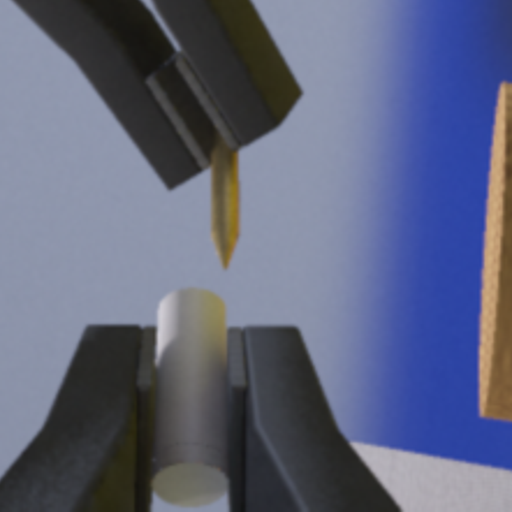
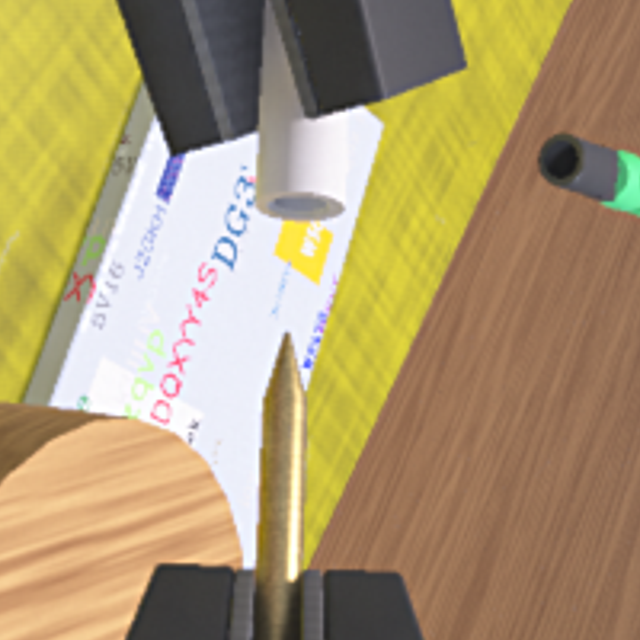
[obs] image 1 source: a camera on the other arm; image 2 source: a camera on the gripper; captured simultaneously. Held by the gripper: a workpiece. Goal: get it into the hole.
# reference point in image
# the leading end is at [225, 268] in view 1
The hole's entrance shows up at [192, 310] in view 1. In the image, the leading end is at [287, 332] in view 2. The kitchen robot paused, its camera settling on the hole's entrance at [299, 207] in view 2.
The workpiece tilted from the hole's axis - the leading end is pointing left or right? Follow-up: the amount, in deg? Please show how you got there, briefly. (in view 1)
Leading end at [225, 268]
20 mm back along its center line: [225, 169]
If it were straight, that would be at [223, 167]
The difference has a component of 1.6 px right
At about 6.19 px/mm, that's 1.6 / 6.19 = 0.3 mm
Its back end leans asin(0.3 / 20) = 1° that way, so its leading end points left
Final answer: left, 1 degree
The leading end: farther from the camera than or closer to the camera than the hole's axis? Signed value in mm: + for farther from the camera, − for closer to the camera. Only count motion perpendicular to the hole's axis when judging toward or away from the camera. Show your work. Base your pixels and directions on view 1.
View 1: leading end at [225, 268], hole at [192, 310]
View 2: leading end at [287, 332], hole at [299, 207]
Let g be the gap along the axis, d the offset away from view 1's camera, and s the offset to the right in view 1
s ≈ 4.6 mm
In view 1 it looks 5.7 mm out along the axis: 0.79 g - 0.62 d + 0.01 s = 5.7
In view 2 it looks 12.3 mm out along the axis: 0.95 g + 0.25 d + 0.2 s = 12.3
Solving: g = 10.8 mm, d = 4.6 mm
Final answer: 4.6
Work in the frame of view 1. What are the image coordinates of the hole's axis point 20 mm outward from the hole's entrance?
[194, 198]
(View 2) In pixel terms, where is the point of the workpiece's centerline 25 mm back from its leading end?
[277, 607]
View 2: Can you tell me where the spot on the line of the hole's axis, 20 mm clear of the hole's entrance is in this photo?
[291, 413]
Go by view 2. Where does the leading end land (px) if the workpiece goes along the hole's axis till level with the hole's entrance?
[291, 227]
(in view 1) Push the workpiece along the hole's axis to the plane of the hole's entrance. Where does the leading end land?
[226, 332]
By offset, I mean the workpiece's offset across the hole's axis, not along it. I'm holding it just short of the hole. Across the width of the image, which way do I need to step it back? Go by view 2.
To the right.
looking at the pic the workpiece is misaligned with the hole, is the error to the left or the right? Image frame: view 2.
to the left
